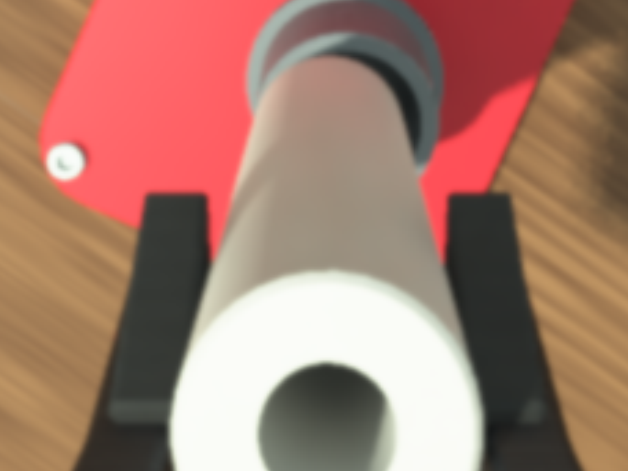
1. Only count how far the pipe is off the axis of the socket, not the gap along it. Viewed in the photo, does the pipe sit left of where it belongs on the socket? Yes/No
Yes
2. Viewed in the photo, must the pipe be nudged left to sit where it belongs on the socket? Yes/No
No
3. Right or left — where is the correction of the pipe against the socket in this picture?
Right
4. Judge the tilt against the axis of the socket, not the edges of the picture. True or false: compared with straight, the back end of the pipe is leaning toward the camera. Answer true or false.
true
